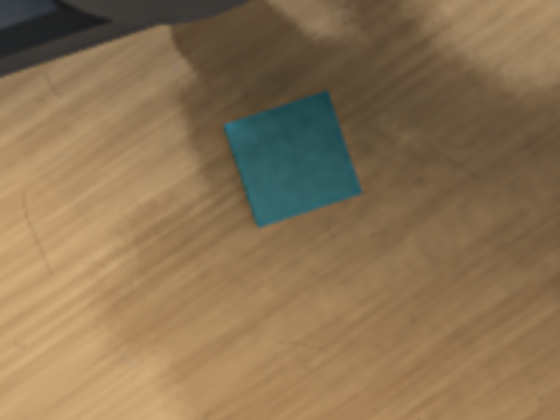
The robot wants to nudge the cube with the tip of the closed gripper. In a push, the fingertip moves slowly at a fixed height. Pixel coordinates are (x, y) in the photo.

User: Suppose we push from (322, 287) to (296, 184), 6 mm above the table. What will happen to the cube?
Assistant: It slides along with almost no turn.
